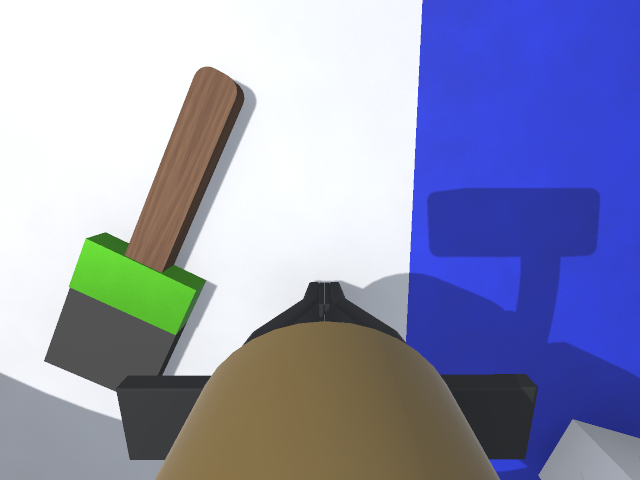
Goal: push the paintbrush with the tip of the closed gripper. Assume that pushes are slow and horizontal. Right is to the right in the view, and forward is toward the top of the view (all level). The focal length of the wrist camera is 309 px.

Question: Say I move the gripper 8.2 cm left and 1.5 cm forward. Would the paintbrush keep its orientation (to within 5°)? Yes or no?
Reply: Yes

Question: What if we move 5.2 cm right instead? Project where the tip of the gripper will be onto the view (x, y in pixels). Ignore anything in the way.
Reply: (429, 304)

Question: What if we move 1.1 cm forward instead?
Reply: (324, 282)

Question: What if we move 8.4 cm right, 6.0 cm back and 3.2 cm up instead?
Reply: (516, 463)

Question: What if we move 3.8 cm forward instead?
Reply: (324, 227)
